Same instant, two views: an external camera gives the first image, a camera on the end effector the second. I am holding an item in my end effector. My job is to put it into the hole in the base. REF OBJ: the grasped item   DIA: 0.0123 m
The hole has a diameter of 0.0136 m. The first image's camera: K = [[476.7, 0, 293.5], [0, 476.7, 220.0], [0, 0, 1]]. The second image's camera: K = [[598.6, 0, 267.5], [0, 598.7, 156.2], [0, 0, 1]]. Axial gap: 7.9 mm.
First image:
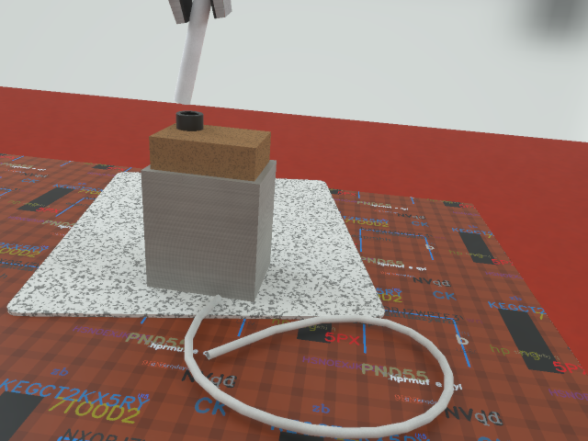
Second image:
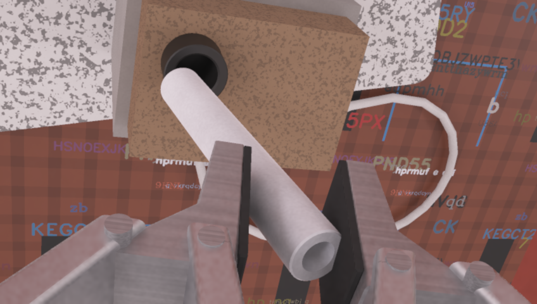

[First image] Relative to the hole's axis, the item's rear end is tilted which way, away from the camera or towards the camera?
Towards
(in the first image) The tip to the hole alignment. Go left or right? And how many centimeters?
Right, 0.56 cm
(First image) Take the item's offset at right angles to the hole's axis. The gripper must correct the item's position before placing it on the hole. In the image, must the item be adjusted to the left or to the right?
To the right
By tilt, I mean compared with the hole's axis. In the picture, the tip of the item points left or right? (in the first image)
left
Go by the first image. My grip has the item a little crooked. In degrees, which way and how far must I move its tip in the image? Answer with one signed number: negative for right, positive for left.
-12°
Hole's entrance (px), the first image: [189, 113]
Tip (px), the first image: [181, 101]
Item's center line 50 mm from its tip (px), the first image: [196, 32]
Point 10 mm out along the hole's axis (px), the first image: [189, 99]
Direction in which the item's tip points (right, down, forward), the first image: [-0.29, 0.87, 0.39]
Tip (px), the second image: [180, 87]
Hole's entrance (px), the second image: [196, 76]
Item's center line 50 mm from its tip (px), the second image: [250, 173]
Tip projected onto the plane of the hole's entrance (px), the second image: [178, 77]
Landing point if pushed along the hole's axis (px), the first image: [182, 112]
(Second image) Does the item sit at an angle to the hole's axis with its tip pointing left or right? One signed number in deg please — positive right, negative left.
-12
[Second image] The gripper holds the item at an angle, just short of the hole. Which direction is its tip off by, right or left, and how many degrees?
Left, 12 degrees
